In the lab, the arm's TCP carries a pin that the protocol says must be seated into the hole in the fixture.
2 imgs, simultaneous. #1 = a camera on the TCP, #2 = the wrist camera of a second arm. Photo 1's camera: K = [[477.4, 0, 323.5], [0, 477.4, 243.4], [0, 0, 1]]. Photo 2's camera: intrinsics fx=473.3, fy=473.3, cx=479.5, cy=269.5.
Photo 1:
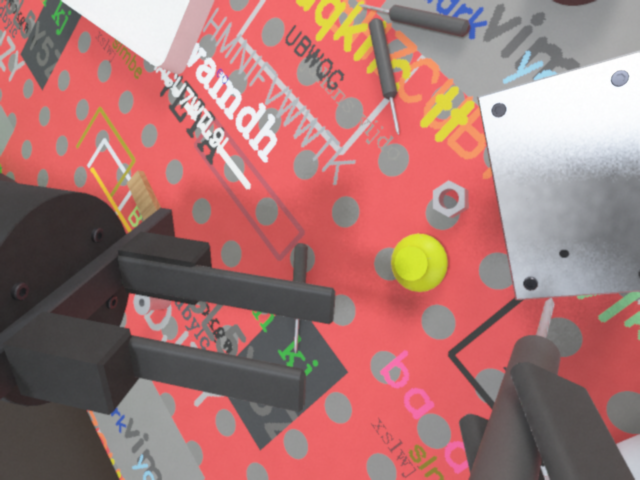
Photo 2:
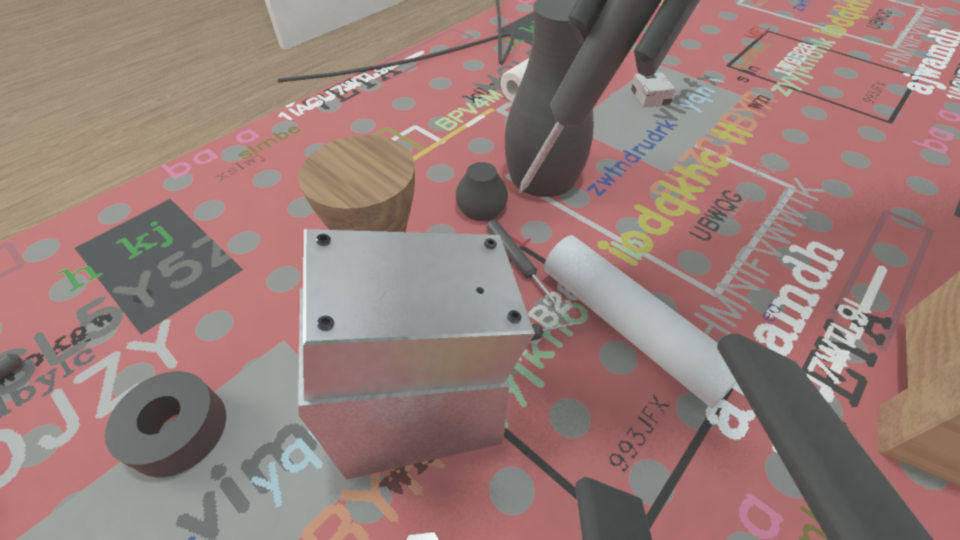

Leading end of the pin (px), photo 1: [551, 298]

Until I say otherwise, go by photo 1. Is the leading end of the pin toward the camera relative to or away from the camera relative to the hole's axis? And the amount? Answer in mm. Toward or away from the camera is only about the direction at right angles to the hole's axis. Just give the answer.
Toward, 0.7 mm
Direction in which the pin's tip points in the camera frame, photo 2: [-0.37, 0.60, 0.71]
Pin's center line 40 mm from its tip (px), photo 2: [612, 37]
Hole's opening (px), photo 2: [480, 290]

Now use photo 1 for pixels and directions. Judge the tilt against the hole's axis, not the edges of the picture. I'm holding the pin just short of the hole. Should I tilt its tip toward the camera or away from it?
Away from the camera.

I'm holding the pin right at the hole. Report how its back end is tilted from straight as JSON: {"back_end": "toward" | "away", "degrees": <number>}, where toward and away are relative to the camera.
{"back_end": "away", "degrees": 7}
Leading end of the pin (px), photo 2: [519, 192]
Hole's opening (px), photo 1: [564, 253]

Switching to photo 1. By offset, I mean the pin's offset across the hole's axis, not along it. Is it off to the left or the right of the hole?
left
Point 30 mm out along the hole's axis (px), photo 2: [509, 219]
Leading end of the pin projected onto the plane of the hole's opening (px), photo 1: [558, 250]
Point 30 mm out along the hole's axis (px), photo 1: [559, 287]
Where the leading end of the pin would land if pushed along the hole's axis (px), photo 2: [477, 293]

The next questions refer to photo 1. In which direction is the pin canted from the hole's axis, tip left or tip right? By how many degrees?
Right, 2°

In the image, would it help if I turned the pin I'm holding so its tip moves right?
No

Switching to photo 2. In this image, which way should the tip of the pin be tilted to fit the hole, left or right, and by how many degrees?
Right, 7 degrees

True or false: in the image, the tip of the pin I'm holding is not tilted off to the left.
False

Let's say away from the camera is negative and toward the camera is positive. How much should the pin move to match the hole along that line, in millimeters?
-1.6 mm

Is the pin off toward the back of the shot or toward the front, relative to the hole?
Toward the front
